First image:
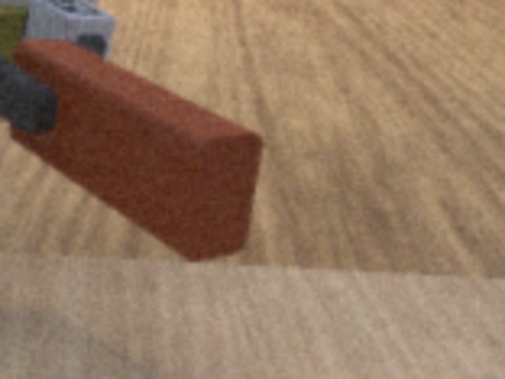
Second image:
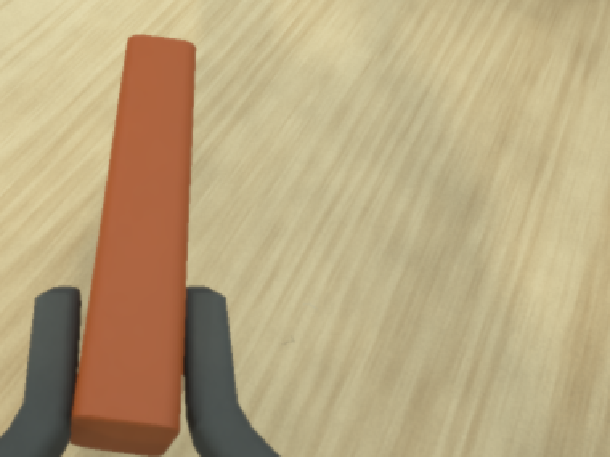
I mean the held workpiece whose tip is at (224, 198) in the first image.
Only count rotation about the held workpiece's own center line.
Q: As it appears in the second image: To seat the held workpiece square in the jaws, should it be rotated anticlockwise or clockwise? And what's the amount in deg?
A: Anticlockwise, 5°

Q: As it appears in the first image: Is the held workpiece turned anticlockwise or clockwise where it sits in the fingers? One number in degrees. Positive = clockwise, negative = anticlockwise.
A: -5

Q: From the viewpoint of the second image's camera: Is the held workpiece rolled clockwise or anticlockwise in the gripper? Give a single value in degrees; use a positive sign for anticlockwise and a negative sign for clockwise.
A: -5
